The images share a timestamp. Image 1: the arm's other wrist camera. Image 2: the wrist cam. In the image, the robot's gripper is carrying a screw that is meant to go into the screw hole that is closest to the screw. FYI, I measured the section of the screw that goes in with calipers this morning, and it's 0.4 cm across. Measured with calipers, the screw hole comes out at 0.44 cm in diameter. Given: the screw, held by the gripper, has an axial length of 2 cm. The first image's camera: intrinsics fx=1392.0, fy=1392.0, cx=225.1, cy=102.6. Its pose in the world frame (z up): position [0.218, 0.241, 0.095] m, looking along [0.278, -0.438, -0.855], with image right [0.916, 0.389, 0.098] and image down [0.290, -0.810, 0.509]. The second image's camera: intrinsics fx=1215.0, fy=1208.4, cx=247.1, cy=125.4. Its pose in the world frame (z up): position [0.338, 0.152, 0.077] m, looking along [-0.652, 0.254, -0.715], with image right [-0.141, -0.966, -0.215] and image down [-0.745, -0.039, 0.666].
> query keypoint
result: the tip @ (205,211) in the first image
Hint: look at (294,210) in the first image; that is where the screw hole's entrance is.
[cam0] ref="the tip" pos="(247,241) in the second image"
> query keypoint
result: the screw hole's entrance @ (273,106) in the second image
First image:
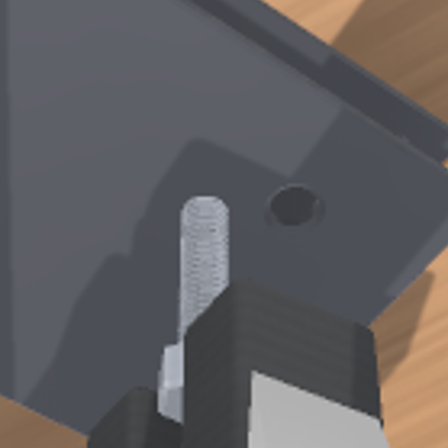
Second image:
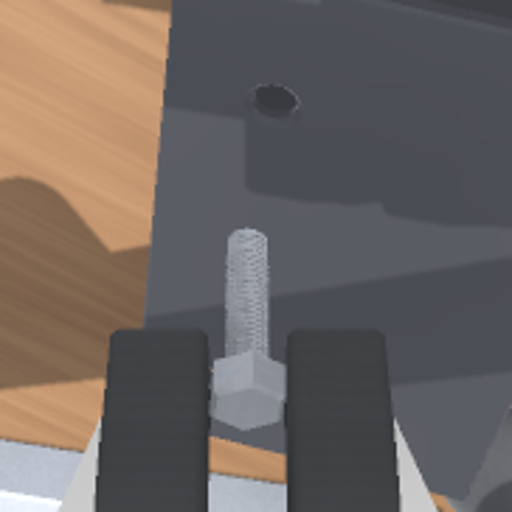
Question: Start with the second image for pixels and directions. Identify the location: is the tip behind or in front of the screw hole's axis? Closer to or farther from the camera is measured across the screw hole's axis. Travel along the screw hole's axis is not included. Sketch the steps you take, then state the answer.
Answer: The second image: tip at (247,241), screw hole at (273,106)
The first image: tip at (205,211), screw hole at (294,210)
Let g be the gap along the axis, d the offset away from the second image's camera, and s the offset to the right in the second image
s ≈ 1.4 mm
In the second image it looks 13.4 mm out along the axis: 0.68 g + 0.73 d - 0.01 s = 13.4
In the first image it looks -1.7 mm out along the axis: 0.59 g - 0.66 d + 0.46 s = -1.7
Solving: g = 8.1 mm, d = 10.8 mm
=> Behind
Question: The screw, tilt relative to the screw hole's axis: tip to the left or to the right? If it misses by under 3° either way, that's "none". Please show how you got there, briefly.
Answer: Tip at (247,241)
10 mm back along its center line: (247,321)
If it were straight, that would be at (224,320)
The difference has a component of 22.6 px to the right
At about 10.89 px/mm, that's 22.6 / 10.89 = 2.1 mm
Its back end leans asin(2.1 / 10) = 12° that way, so its tip points to the left
=> Left
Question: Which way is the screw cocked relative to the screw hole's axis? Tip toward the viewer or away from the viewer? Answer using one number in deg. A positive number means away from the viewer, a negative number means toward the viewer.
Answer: 4
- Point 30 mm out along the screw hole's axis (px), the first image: (352,446)
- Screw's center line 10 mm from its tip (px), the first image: (204,303)
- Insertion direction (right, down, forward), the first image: [-0.10, -0.51, 0.85]
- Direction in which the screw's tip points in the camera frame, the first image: [0.00, -0.67, 0.74]
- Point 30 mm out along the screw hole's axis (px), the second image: (196,354)
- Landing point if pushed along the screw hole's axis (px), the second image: (264,183)
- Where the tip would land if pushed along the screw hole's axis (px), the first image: (197,158)
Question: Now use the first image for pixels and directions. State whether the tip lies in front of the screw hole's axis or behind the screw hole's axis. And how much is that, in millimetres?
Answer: 7.7 mm in front
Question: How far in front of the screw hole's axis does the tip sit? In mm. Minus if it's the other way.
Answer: 7.7
